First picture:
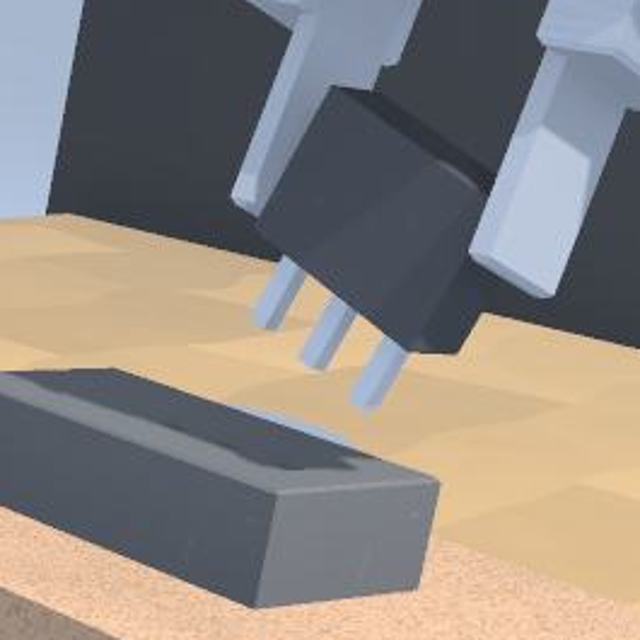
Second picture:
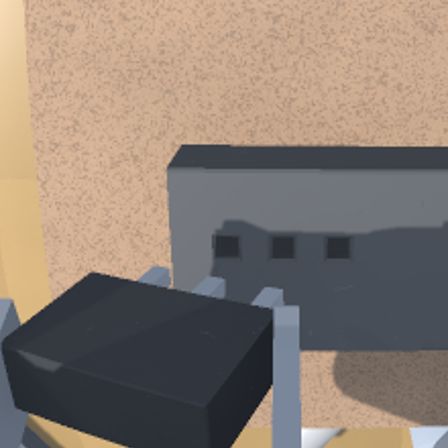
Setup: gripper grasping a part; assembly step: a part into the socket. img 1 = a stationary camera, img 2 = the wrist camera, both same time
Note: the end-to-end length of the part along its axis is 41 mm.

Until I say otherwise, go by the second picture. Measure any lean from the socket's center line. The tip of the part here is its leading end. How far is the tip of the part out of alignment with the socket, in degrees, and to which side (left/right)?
18.4 degrees, right
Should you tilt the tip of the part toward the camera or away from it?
away
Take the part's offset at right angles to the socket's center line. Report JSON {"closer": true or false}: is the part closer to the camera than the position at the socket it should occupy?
{"closer": false}
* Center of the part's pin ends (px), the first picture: x=310, y=364
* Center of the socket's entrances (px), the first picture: x=231, y=444
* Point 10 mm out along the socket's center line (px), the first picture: x=243, y=387
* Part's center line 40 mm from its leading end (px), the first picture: x=432, y=152
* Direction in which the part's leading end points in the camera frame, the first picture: [-0.37, 0.82, 0.44]
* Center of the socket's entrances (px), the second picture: x=282, y=249
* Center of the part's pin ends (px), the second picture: x=216, y=285
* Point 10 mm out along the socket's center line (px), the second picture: x=281, y=268
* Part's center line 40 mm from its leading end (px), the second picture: x=102, y=403
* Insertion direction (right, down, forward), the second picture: [0.03, -0.28, 0.96]
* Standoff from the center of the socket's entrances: 17.2 mm
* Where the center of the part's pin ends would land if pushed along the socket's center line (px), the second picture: x=225, y=250
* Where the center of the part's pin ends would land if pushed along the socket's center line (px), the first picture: x=290, y=464
